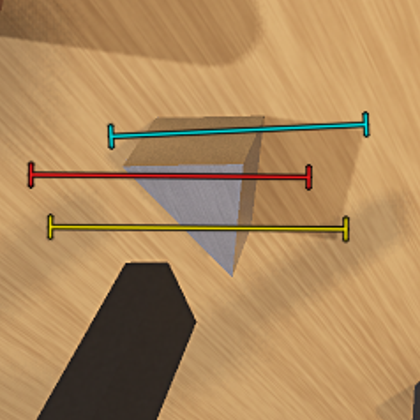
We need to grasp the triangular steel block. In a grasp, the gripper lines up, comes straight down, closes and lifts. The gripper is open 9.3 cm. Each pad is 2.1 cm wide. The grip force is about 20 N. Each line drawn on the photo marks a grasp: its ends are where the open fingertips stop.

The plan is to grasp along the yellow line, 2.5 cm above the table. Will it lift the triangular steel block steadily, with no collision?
No
